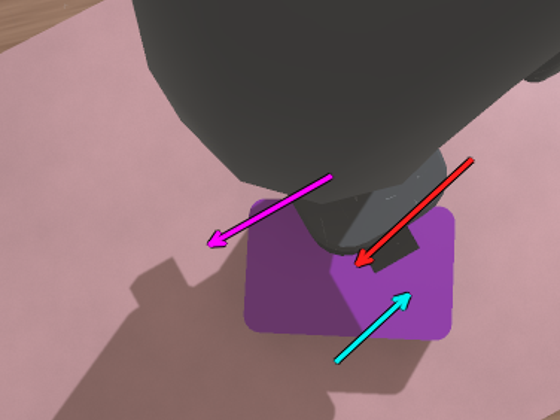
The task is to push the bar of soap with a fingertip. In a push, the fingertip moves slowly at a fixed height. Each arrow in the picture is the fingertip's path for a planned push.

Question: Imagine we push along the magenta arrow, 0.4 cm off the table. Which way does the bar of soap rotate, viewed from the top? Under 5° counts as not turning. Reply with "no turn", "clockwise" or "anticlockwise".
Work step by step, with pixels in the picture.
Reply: The push goes from (330, 176) to (210, 244).
In the picture, it goes mostly left.
The center of mass is at (349, 269).
The push's line passes above the center of mass.
Pushing left, above the center of mass, turns it counterclockwise.
Answer: anticlockwise
